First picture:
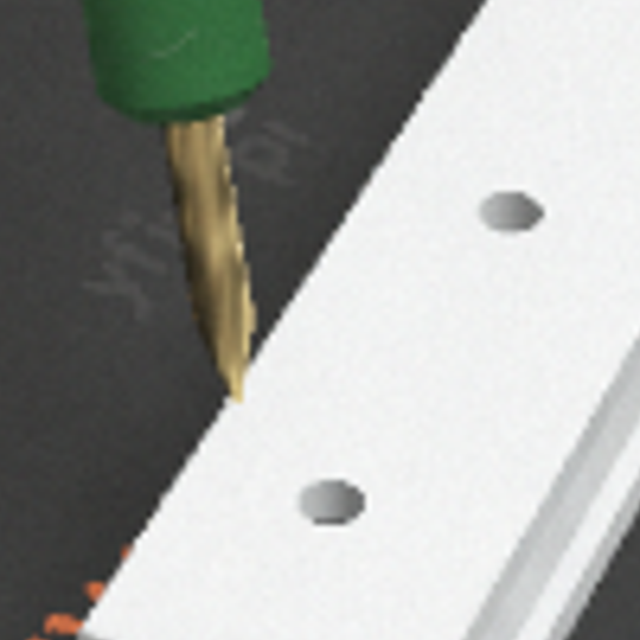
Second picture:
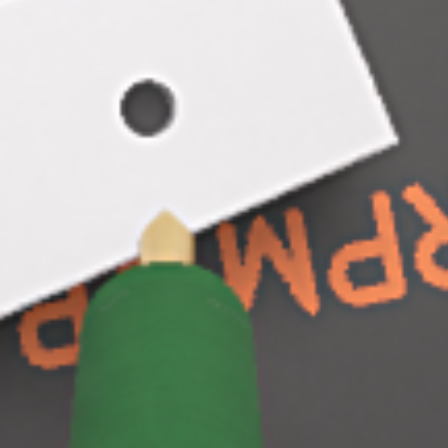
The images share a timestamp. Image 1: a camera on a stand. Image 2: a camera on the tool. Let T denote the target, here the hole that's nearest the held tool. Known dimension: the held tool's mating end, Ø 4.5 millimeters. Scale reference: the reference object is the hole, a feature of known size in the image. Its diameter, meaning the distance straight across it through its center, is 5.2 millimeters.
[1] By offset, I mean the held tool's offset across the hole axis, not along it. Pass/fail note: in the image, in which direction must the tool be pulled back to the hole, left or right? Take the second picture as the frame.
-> Left
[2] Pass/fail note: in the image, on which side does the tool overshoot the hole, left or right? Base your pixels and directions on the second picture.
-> Right
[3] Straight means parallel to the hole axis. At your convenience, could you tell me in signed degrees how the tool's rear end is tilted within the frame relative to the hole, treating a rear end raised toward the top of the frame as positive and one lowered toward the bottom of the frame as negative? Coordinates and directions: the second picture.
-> -22°
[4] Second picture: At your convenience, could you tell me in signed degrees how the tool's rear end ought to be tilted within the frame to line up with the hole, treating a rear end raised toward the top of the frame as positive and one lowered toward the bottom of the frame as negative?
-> +22°
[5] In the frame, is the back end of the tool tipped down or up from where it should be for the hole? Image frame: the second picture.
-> down
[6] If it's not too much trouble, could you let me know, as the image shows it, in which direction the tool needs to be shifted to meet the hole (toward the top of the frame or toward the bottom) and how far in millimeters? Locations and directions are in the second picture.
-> Toward the top of the frame, 9.3 mm
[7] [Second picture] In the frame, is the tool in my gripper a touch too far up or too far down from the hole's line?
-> down
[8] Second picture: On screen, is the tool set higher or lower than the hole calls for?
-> lower
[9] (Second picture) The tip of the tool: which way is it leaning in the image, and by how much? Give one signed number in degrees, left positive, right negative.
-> -8°
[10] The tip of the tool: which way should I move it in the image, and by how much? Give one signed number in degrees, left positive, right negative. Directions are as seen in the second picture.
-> 8°
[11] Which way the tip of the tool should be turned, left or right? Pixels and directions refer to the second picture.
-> It should be turned to the left.
